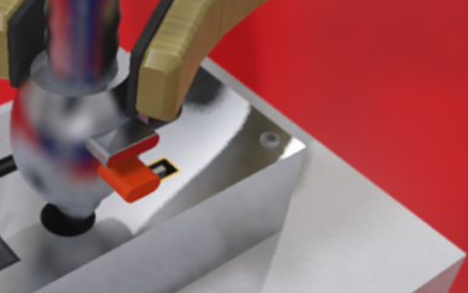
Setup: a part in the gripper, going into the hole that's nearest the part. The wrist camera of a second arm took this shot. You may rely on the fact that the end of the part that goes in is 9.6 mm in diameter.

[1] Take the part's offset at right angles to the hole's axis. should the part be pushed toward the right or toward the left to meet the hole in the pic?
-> toward the left
